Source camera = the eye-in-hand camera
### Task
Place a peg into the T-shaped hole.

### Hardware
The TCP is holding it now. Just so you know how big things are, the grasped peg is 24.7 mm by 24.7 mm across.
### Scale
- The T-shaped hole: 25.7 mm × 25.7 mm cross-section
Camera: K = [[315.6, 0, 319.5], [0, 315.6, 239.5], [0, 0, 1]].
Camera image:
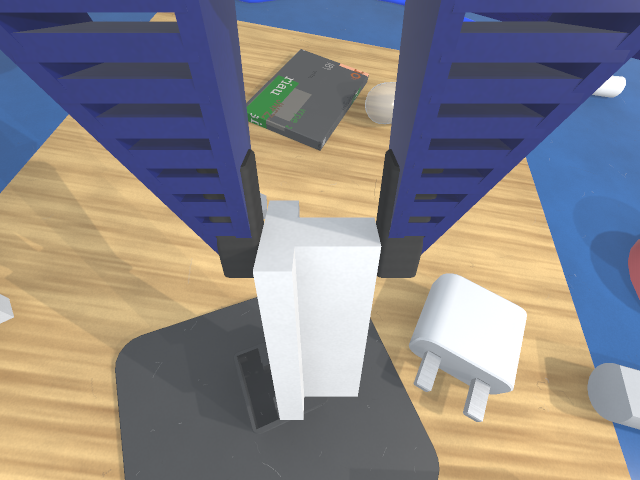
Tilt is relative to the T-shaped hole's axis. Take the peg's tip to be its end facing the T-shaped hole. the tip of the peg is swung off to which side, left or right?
right
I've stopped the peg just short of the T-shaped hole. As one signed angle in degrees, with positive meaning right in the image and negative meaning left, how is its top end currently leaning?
-6°
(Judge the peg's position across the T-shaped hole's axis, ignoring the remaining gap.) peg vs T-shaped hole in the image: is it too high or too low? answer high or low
low
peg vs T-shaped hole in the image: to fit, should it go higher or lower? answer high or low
high
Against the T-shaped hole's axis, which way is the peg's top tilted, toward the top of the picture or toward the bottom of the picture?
up
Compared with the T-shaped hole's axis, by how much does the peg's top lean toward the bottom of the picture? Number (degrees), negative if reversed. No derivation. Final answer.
-20
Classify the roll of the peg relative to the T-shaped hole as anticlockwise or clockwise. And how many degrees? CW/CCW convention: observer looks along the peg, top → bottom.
clockwise, 24°
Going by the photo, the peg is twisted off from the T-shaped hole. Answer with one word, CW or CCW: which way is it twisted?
CW
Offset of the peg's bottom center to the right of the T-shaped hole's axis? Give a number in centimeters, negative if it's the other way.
1.4
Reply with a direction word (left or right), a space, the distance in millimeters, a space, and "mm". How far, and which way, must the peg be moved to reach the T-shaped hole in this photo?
left 14 mm
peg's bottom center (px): (320,381)
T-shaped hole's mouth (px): (280,376)
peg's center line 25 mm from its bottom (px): (320,338)
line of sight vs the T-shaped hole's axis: 8°
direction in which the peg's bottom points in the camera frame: [0.00, 0.78, 0.62]
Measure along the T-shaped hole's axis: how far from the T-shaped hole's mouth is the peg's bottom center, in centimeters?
Can't tell exactly when looking along the axis: roughly 0.6 to 2 cm. A side view would help.
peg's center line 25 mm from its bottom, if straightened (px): (330,368)
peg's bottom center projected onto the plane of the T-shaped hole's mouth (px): (316,385)
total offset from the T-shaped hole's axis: 1.4 cm
